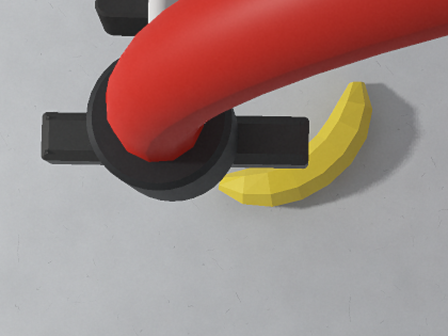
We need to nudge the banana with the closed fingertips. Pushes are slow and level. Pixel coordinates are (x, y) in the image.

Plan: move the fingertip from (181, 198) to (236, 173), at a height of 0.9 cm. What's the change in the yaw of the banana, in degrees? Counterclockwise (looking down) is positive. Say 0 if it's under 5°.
0
